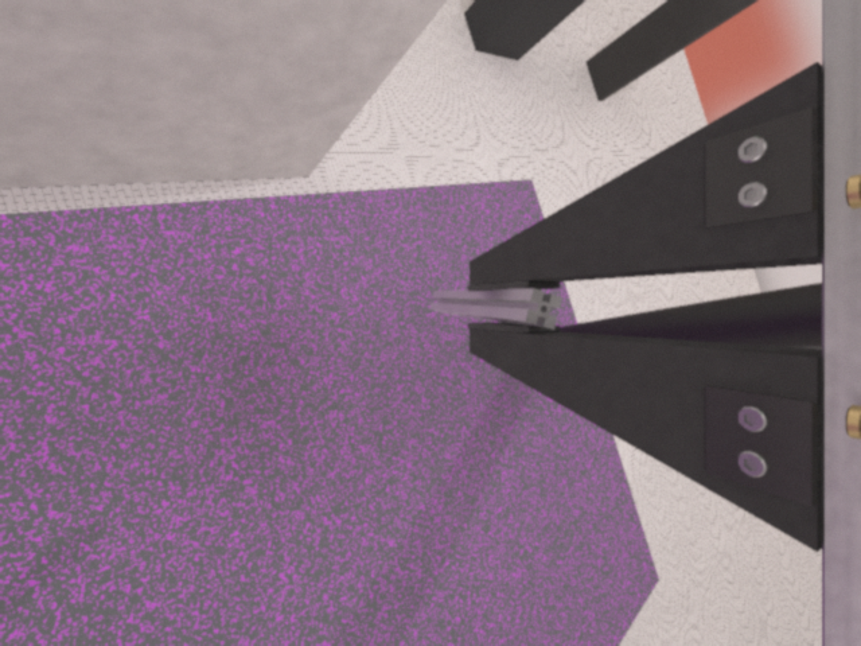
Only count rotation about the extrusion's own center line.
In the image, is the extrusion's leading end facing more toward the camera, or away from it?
away
